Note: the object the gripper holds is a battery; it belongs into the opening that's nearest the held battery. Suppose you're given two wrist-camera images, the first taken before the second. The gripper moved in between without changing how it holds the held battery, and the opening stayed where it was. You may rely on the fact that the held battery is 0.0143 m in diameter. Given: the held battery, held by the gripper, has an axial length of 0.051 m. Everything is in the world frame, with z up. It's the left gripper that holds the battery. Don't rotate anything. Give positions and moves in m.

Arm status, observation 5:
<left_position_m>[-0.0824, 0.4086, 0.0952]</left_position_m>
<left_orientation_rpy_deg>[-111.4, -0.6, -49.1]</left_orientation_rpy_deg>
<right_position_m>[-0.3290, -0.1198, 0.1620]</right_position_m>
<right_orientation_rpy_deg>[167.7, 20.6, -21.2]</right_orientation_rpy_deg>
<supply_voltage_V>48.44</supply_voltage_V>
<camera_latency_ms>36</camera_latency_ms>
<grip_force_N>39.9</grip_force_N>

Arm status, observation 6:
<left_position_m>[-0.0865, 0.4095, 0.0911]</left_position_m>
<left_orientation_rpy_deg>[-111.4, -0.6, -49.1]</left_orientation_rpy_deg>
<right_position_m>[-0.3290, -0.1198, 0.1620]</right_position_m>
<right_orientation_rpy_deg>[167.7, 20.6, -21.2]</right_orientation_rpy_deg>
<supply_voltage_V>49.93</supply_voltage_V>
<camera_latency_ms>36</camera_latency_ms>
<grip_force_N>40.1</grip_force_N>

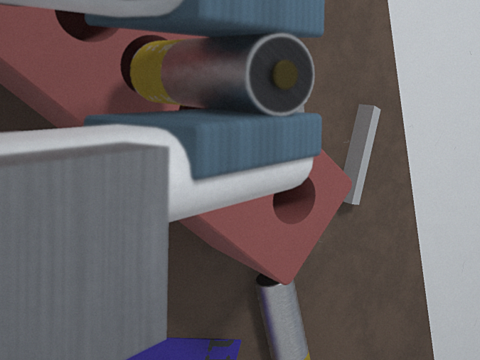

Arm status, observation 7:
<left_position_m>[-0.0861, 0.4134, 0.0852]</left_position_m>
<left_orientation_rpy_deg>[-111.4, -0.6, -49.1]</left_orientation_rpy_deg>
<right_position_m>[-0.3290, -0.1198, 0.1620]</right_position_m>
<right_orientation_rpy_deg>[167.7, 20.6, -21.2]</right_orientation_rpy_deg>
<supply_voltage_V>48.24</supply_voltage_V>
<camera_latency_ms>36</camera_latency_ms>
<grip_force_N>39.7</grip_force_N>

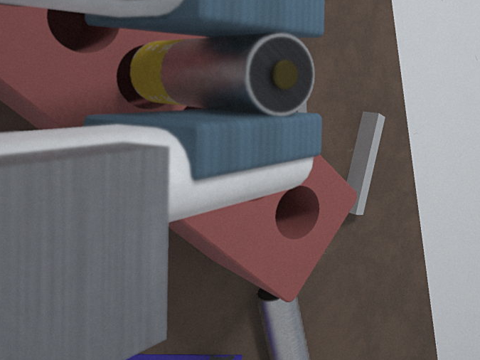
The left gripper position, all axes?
[-0.0861, 0.4134, 0.0852]
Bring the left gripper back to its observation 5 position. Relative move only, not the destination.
[0.0037, -0.0048, 0.0100]
